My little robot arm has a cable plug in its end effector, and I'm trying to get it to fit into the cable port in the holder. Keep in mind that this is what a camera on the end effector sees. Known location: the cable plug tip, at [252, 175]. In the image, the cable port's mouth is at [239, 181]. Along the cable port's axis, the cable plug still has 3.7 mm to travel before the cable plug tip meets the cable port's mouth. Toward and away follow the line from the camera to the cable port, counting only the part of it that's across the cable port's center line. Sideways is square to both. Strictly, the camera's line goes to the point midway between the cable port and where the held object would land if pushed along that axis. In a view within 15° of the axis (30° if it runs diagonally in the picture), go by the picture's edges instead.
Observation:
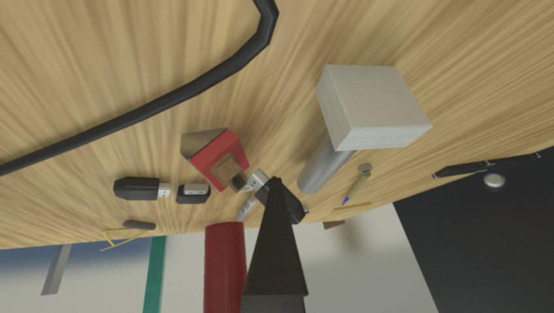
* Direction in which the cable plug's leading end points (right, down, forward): [-0.71, -0.71, 0.04]
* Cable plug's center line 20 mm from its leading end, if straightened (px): [282, 203]

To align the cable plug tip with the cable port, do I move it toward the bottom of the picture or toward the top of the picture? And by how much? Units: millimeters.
Down, 7 mm

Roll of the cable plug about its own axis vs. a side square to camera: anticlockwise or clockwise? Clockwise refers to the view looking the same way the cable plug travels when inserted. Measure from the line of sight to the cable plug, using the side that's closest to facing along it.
Clockwise

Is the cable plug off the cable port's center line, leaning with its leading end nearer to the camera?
Yes

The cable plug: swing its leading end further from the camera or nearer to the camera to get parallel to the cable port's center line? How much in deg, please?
Further, 19°
